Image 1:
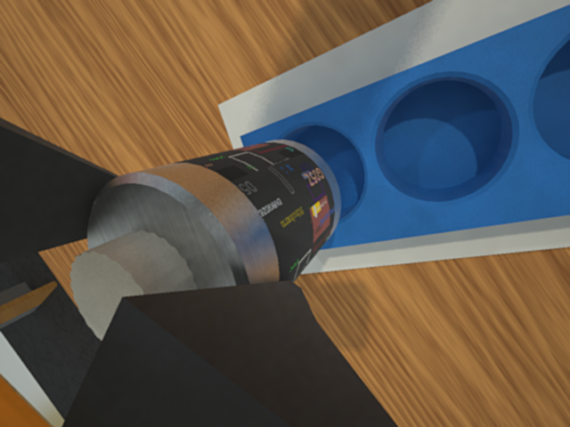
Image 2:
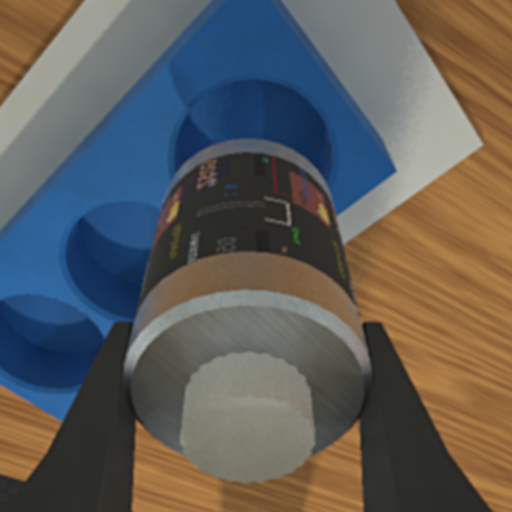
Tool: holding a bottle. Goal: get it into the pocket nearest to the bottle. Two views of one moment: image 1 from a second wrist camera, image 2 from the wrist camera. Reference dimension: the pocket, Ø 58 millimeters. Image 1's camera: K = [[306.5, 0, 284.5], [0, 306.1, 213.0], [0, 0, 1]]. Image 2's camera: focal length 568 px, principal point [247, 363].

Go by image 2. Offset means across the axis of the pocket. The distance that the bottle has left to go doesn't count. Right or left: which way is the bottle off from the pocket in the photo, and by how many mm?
Left, 2 mm
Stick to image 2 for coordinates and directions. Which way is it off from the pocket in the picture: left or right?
Left
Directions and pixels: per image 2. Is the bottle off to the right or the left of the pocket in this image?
The left
